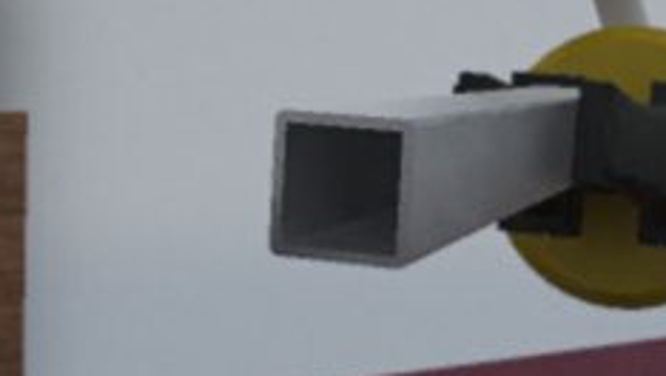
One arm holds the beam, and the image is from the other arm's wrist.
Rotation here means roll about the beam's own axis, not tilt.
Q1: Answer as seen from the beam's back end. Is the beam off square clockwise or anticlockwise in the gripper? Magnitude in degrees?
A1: 0°
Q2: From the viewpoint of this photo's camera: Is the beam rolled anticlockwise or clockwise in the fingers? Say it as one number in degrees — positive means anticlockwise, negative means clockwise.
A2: 0
